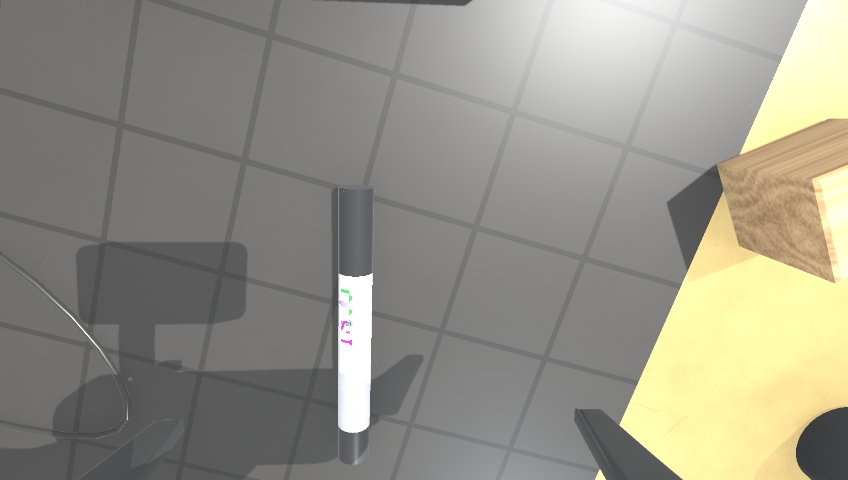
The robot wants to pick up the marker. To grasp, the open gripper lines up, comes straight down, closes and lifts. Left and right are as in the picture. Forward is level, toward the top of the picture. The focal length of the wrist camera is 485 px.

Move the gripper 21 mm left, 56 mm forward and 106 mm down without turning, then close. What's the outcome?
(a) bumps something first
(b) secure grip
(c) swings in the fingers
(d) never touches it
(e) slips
d

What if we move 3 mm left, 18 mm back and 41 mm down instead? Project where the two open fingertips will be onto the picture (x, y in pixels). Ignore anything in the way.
(232, 398) and (526, 391)

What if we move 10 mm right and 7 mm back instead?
(223, 444) and (608, 434)

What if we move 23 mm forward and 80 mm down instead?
(263, 260) and (517, 255)

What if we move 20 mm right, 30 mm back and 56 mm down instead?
(305, 405) and (572, 398)

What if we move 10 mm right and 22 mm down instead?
(245, 382) and (582, 374)

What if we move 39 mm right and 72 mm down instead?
(355, 318) and (610, 313)

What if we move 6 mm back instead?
(186, 441) and (572, 431)
